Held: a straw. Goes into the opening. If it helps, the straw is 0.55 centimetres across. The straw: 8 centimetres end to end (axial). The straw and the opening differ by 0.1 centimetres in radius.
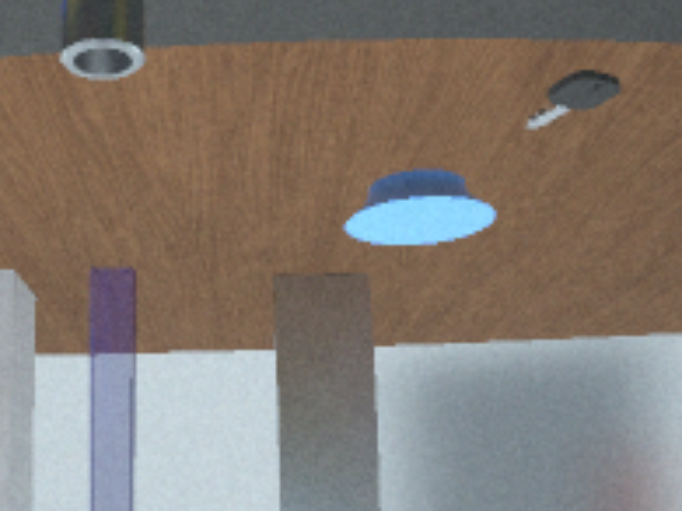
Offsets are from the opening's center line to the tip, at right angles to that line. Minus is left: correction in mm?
-1.2 mm
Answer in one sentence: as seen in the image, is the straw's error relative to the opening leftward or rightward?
Its error is rightward.
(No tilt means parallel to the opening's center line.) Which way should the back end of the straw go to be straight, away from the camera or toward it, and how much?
Toward the camera, 12 degrees.
